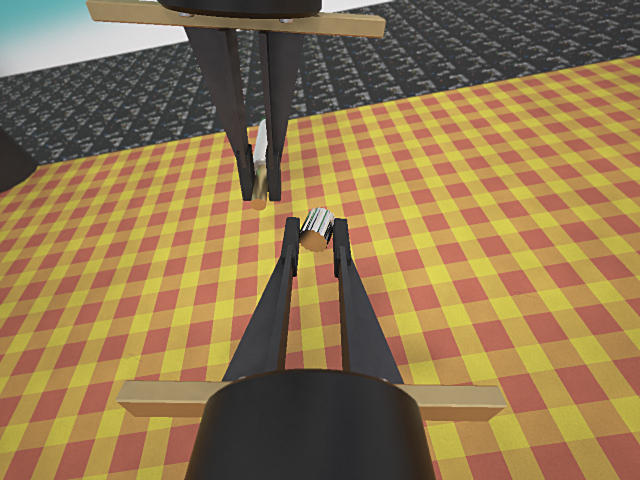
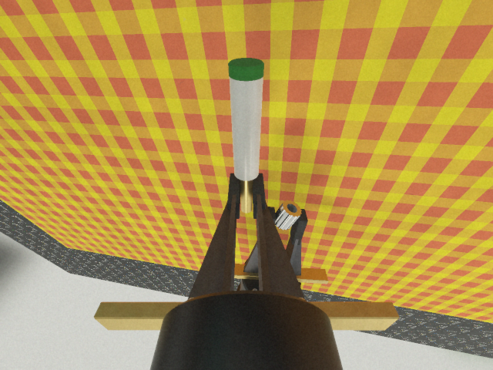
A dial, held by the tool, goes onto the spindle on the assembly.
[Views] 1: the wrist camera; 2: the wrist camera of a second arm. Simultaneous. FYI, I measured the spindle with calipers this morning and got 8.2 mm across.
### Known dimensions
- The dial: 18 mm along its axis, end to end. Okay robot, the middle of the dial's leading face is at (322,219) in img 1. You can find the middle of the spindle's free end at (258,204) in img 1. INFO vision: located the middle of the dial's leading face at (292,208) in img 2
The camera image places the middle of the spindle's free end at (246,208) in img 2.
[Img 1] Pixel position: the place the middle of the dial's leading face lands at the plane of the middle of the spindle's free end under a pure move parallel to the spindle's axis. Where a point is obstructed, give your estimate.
(321,212)

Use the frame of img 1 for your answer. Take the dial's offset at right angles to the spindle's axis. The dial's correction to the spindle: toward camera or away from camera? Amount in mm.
Toward camera, 3.9 mm.

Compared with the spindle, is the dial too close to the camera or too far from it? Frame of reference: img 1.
Too far

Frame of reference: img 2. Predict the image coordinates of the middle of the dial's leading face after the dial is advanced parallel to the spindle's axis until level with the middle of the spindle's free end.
(293,203)

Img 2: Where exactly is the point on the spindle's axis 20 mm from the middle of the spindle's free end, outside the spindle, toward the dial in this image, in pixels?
(246,225)

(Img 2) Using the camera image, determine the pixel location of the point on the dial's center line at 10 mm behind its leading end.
(285,215)

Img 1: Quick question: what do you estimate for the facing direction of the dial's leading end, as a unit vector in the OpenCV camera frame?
[0.29, -0.69, 0.66]

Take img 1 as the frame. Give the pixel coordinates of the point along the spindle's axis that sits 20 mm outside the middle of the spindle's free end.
(254,231)

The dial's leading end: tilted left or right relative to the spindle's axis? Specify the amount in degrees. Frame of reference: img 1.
20 deg right
